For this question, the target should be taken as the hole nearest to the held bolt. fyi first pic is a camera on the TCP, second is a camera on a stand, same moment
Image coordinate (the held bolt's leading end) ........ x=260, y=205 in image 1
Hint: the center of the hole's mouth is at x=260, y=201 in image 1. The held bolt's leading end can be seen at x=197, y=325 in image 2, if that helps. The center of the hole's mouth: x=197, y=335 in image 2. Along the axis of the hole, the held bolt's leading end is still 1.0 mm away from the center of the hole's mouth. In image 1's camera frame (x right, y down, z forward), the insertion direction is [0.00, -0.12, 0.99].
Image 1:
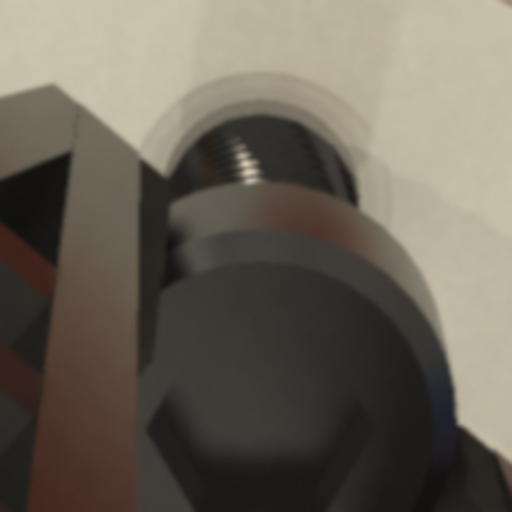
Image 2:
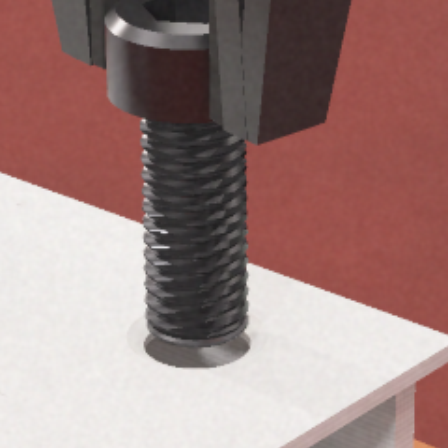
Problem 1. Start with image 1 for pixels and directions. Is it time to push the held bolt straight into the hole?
Yes. It's lined up and straight, so slide it straight in.
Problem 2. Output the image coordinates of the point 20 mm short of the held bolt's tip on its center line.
x=260, y=331
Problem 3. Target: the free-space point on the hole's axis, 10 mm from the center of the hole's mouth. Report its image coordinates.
x=260, y=258
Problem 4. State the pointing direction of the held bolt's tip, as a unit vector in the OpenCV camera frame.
[0.00, -0.12, 0.99]
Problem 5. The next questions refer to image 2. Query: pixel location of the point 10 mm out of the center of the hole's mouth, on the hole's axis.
x=195, y=240
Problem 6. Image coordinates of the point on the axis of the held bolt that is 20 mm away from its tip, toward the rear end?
x=193, y=130
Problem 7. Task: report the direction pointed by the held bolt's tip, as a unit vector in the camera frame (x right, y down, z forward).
[0.01, 0.89, 0.46]
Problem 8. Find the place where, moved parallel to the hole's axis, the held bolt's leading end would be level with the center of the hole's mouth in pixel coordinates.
x=197, y=335
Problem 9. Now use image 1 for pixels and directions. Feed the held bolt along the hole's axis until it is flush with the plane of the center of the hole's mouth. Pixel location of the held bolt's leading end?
x=260, y=200
